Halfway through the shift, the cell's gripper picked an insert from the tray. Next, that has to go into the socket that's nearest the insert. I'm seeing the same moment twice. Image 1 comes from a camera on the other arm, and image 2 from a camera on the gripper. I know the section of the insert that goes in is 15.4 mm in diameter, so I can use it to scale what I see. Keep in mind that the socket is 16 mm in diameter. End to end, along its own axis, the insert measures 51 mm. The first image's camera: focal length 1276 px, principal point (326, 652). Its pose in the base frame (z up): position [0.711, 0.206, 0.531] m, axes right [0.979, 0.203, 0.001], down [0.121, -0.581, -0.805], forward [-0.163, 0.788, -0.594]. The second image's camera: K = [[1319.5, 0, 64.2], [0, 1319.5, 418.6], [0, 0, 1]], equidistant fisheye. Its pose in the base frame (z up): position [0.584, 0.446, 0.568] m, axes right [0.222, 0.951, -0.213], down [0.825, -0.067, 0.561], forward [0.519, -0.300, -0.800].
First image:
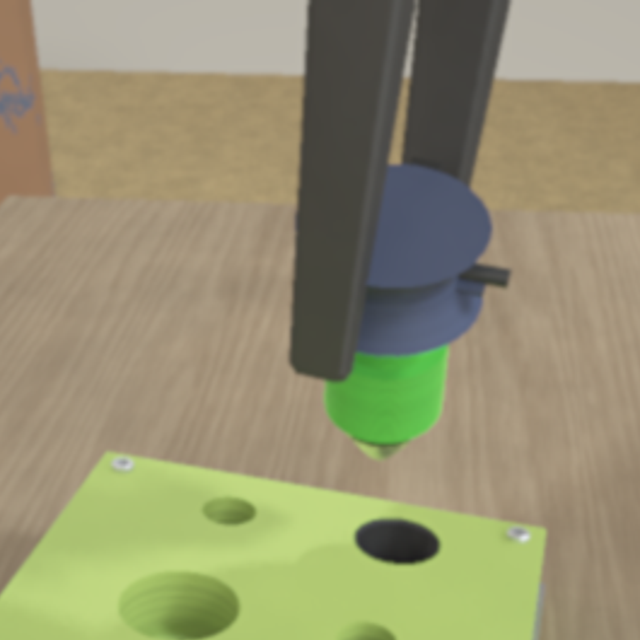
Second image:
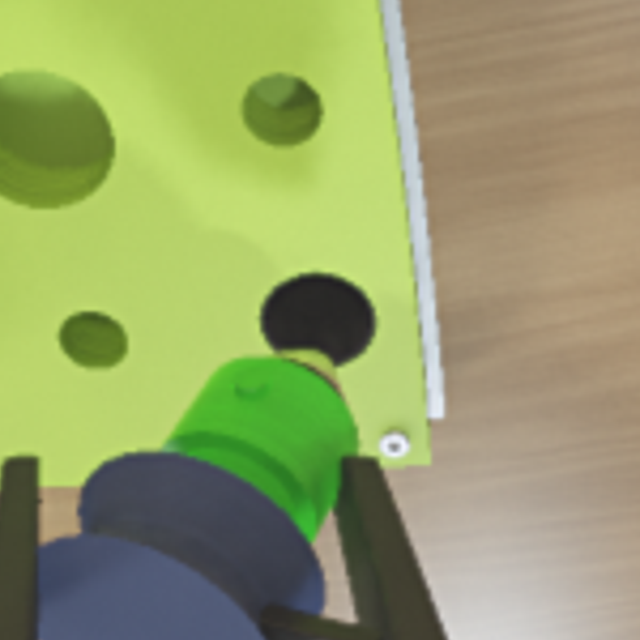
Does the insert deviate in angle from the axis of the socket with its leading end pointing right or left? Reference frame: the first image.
Right
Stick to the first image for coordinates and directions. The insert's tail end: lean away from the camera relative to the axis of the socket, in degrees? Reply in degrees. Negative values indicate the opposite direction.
-18
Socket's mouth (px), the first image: (397, 540)
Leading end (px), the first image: (380, 448)
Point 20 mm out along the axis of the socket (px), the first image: (408, 452)
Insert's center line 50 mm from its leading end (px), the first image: (392, 229)
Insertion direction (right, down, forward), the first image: [-0.08, 0.79, 0.61]
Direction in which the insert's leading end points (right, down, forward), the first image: [-0.01, 0.57, 0.82]
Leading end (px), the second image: (313, 368)
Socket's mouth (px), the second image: (318, 322)
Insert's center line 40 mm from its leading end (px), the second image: (188, 572)
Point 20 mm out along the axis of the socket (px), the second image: (311, 405)
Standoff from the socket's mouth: 19.5 mm
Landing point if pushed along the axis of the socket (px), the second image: (319, 289)
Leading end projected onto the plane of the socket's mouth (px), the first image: (370, 533)
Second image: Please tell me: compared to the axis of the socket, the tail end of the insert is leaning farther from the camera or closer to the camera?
Farther
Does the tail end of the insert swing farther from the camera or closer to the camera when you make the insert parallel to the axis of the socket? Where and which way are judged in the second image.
Closer
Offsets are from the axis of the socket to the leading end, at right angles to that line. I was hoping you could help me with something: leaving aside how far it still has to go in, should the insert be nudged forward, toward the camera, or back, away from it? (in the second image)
back
